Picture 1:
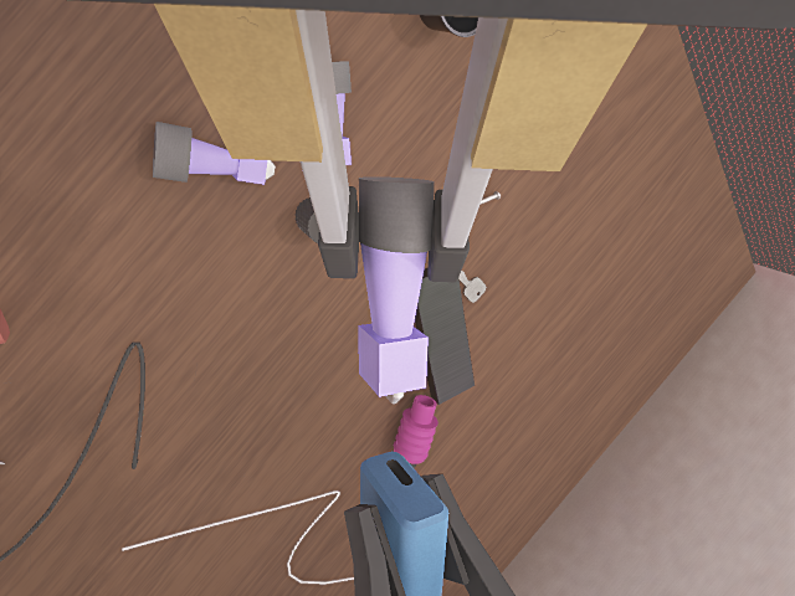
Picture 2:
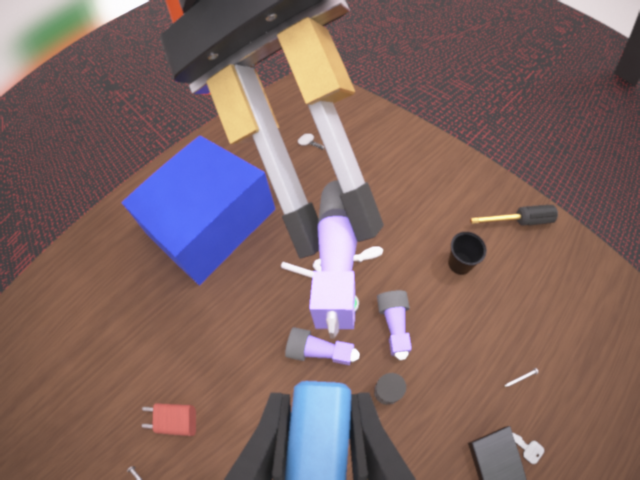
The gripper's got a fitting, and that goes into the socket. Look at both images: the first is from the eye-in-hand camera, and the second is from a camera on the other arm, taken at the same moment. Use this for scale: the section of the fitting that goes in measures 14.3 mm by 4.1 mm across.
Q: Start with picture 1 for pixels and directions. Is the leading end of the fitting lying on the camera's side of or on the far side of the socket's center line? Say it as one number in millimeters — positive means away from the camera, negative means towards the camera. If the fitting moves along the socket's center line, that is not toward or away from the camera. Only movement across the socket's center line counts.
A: 4.1

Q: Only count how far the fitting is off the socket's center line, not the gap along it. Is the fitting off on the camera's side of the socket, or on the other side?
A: the other side

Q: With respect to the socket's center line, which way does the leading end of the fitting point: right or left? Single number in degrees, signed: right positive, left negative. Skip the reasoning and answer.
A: 1

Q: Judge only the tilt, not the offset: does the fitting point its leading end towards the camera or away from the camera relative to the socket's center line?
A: towards

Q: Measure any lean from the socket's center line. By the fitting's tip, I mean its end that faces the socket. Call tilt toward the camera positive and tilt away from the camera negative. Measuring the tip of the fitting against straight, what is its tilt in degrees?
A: +2°

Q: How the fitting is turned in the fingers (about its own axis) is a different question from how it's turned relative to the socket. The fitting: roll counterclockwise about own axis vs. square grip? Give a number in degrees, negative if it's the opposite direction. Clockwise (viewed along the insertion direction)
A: 24

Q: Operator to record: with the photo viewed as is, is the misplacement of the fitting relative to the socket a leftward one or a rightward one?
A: Leftward

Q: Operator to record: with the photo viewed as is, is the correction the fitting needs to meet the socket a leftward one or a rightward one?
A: Rightward

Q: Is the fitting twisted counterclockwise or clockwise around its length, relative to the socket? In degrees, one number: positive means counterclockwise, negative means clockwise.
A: -4
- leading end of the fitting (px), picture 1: (391, 399)
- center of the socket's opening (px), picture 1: (399, 472)
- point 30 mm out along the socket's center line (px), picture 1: (403, 394)
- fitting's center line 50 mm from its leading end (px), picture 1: (393, 252)
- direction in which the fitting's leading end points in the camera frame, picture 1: [-0.02, 0.96, 0.28]
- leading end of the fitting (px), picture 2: (331, 335)
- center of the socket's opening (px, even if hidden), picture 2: (331, 396)
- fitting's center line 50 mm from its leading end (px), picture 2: (337, 236)
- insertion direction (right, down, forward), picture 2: [-0.07, 0.80, -0.60]
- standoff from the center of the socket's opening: 25.6 mm
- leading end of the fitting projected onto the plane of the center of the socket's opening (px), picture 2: (327, 399)
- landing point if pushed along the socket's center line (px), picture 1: (388, 464)

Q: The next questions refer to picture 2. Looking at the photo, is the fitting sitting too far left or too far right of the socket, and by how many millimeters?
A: Too far left, 1.2 mm

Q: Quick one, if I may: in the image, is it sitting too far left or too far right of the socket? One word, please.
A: left
